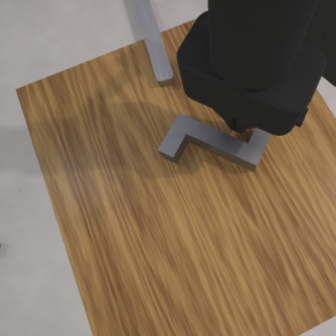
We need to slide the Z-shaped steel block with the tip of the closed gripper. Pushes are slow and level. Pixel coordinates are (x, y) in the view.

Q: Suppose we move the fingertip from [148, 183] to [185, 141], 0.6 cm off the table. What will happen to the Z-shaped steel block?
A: It slides, and turns clockwise by about 20° (seen from above).
